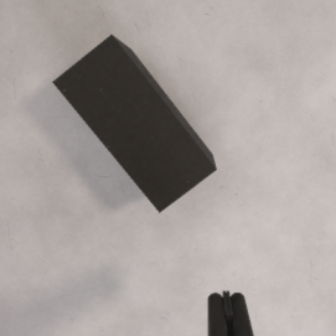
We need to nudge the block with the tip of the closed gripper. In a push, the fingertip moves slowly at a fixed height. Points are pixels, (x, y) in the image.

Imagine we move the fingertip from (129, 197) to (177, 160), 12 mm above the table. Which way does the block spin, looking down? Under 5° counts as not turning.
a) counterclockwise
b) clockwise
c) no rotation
a

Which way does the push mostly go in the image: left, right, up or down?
right
